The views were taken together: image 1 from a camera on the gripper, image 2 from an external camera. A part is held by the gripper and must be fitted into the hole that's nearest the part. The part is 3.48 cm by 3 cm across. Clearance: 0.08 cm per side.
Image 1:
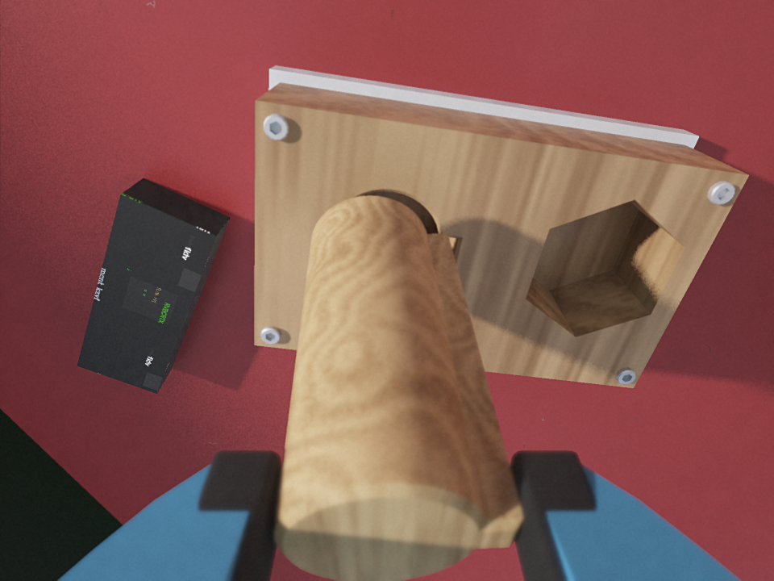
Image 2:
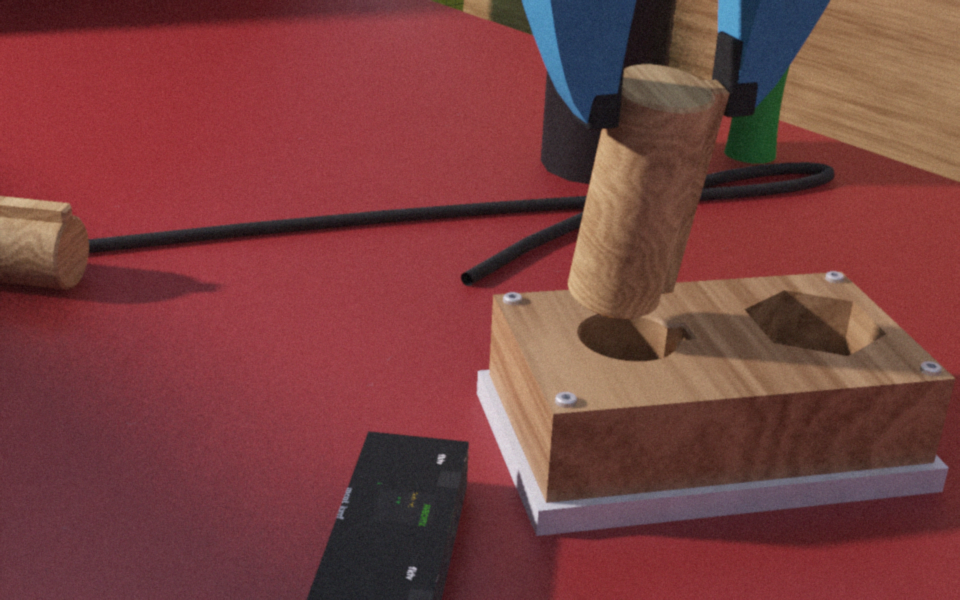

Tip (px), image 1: [369, 245]
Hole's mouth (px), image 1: [385, 245]
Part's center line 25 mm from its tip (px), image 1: [372, 310]
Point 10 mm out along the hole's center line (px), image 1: [385, 261]
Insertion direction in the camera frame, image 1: [0.00, -0.51, 0.86]
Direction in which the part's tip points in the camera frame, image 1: [-0.05, -0.64, 0.77]
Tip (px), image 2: [613, 293]
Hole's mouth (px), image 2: [628, 335]
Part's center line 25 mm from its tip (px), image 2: [629, 228]
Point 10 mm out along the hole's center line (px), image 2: [631, 308]
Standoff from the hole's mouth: 13 mm
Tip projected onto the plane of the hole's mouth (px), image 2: [609, 328]
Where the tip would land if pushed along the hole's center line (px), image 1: [371, 225]
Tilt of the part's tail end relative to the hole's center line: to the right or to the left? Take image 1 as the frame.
Right
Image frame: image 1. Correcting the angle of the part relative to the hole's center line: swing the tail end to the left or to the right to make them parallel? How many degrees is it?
Left, 3.1°
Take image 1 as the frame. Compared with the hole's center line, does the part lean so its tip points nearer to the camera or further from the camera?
Nearer
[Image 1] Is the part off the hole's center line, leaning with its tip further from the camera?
No
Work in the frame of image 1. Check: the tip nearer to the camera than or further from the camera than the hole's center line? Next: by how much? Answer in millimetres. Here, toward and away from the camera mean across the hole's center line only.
Nearer, 6 mm
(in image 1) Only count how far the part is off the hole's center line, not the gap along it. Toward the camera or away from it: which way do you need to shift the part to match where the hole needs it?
Away
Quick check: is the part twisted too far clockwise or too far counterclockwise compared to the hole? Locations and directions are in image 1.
counterclockwise
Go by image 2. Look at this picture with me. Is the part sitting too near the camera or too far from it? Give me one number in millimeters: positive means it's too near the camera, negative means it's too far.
-3 mm
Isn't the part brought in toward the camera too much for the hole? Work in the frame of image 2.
No
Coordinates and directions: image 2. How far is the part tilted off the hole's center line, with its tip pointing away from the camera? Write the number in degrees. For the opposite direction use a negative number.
6.6
